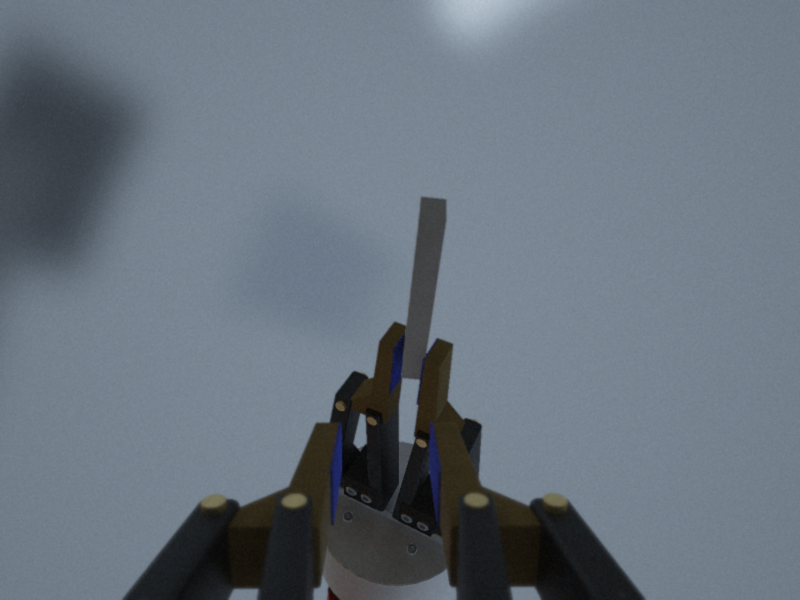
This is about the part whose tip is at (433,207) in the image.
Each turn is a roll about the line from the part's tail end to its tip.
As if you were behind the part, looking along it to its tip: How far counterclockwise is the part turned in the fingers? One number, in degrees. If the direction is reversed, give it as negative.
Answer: -22.3
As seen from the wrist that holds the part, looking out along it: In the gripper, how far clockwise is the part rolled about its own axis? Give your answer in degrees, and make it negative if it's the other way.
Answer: 22.3
